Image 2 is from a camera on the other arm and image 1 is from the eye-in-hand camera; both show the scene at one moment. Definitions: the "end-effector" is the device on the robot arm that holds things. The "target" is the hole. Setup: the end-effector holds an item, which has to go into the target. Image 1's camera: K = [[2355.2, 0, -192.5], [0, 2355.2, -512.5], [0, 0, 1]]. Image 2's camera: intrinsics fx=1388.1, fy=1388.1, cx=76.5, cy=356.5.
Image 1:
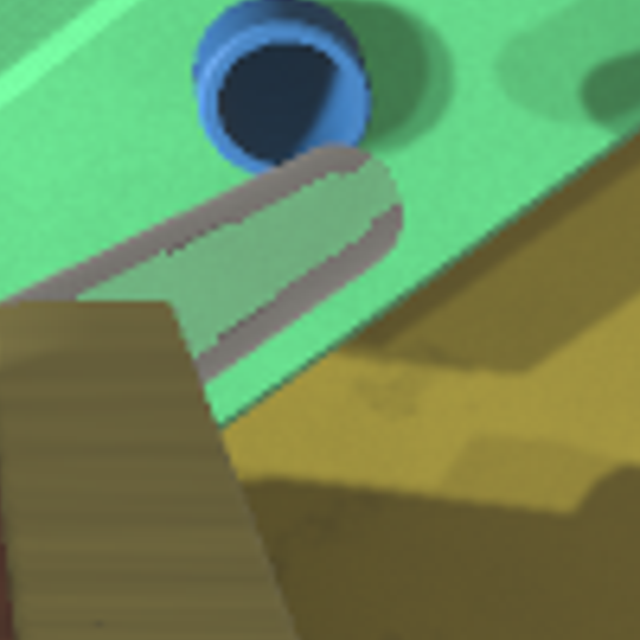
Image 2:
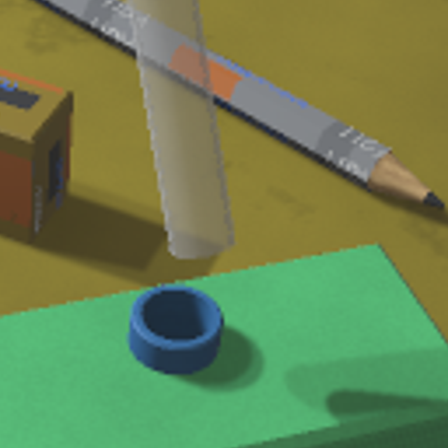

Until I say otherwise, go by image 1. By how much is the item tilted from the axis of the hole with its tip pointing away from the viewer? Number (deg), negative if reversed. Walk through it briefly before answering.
Tip at [341, 207]
30 mm back along its center line: [209, 285]
If it were straight, that would be at [410, 475]
The difference has a component of 183.9 px toward the viewer
At about 15.48 px/mm, that's 183.9 / 15.48 = 11.9 mm
Its tail end leans asin(11.9 / 30) = 23° that way, so its tip points away from the viewer
=> +23

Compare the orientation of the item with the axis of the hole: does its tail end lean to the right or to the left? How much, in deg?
Left, 17 degrees

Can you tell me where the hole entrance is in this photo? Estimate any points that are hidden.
[285, 104]

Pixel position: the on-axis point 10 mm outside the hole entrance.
[301, 170]

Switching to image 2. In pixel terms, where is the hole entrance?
[177, 315]

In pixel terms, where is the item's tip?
[203, 247]

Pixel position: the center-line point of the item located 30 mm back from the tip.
[166, 20]

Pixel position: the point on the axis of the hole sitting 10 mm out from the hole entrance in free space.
[184, 262]

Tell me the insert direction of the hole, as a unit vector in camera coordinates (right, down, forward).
[-0.05, 0.69, 0.72]

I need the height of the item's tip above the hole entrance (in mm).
14.0 mm

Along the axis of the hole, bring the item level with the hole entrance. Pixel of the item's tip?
[191, 322]

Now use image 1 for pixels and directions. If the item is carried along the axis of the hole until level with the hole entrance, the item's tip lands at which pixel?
[317, 111]

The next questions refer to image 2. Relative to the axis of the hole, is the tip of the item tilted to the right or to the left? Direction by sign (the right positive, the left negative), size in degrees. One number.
+17

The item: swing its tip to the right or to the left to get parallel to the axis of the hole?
Left
